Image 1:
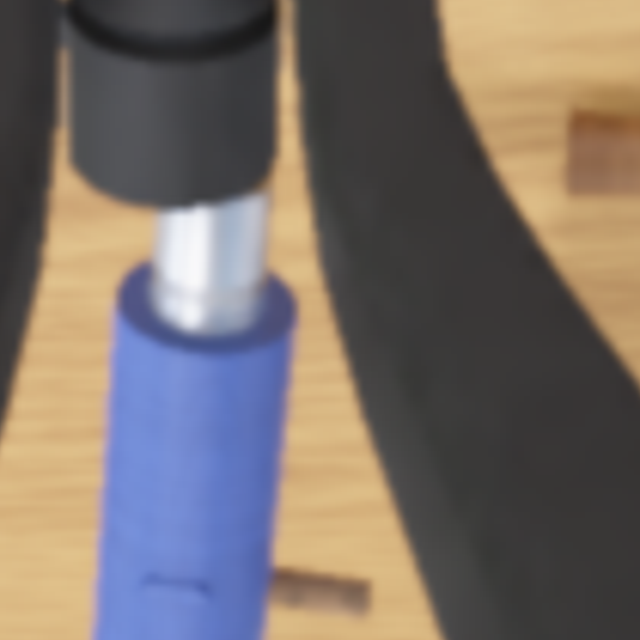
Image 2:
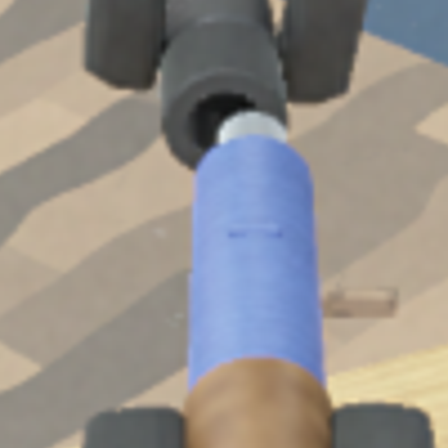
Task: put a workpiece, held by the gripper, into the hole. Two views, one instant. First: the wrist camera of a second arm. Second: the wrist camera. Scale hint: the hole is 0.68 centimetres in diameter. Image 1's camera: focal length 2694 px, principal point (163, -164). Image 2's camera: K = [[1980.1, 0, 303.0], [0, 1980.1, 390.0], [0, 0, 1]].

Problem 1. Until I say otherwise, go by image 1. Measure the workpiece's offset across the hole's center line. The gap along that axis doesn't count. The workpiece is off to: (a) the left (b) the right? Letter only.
b
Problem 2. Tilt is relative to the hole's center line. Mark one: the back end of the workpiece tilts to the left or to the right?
left
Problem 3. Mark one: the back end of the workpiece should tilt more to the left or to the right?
right
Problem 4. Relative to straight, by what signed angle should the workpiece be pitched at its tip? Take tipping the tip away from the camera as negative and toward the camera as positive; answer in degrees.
+3°
